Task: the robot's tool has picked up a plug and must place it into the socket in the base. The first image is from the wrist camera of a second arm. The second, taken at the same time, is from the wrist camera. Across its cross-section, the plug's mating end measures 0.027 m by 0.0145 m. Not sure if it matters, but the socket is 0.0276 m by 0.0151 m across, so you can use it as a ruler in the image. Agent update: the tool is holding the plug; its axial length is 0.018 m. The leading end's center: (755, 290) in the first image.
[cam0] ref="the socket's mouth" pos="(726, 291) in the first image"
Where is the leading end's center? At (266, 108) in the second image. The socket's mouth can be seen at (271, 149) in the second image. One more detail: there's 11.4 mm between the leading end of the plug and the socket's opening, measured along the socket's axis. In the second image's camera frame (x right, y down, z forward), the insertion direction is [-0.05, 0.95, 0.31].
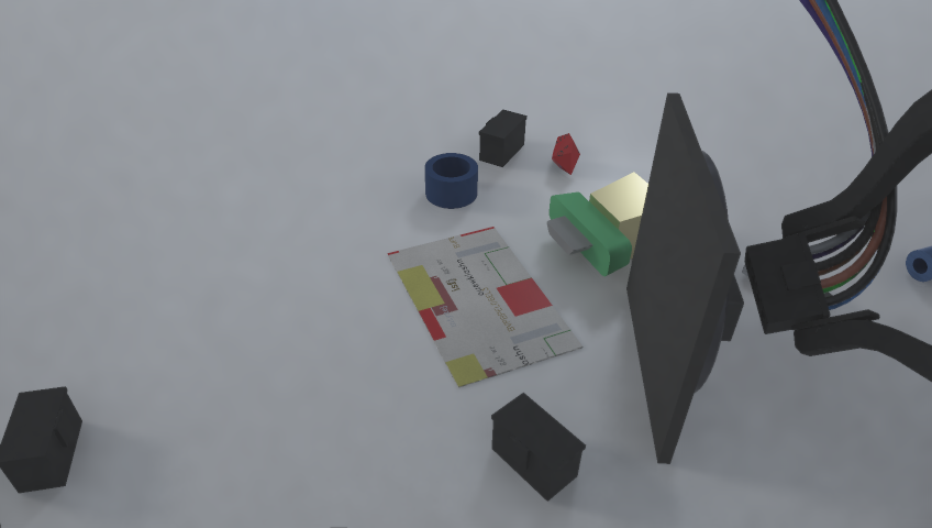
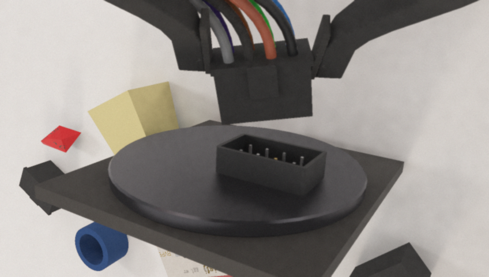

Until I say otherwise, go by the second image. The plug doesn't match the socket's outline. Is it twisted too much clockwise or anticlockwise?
anticlockwise
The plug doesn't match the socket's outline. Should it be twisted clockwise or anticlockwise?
clockwise
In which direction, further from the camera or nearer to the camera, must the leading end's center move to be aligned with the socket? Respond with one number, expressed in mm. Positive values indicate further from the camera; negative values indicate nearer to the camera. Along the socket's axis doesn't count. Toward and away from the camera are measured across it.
-4.9
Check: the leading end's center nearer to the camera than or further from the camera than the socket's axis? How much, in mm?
4.9 mm further
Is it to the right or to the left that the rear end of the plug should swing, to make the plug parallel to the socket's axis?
Right
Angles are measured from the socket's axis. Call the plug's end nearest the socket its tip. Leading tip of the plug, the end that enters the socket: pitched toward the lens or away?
Away
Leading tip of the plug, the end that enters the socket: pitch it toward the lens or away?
Toward the lens
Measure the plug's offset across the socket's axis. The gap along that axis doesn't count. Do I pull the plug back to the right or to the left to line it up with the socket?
right
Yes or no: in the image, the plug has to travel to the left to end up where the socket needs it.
No
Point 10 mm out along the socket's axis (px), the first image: (757, 292)
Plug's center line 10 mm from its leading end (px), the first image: (786, 284)
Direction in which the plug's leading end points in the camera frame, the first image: [-0.94, 0.21, 0.25]
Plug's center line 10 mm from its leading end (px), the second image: (263, 79)
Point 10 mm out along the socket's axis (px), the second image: (273, 117)
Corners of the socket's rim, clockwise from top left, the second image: (220, 146), (244, 134), (322, 151), (303, 166)
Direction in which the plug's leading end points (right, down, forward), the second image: [0.11, 0.81, 0.57]
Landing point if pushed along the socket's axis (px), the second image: (263, 143)
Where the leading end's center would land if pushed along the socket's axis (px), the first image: (720, 289)
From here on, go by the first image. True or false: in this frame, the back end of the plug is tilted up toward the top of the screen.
True
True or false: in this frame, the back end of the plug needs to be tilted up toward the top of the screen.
False
